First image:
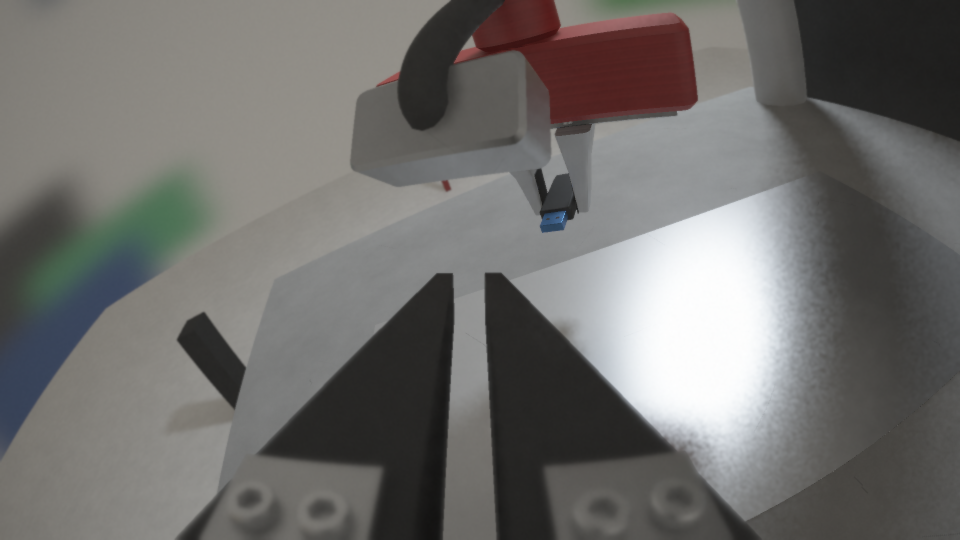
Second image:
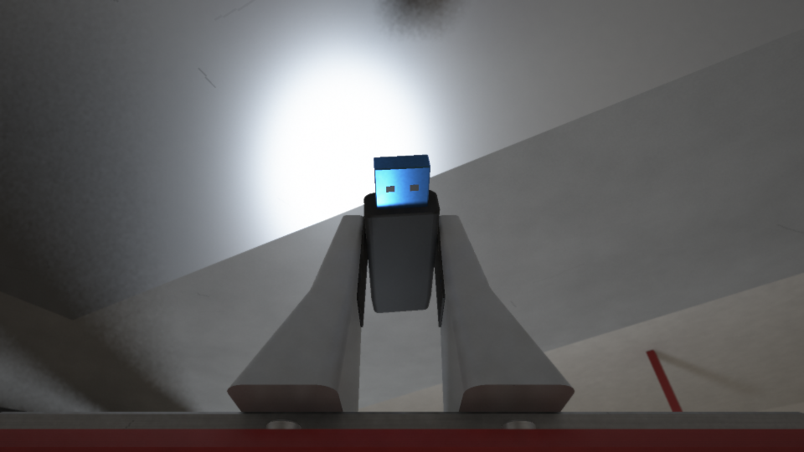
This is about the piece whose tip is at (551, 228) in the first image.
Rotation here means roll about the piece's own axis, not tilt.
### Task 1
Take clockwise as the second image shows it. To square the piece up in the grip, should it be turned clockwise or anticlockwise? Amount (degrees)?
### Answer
5° clockwise
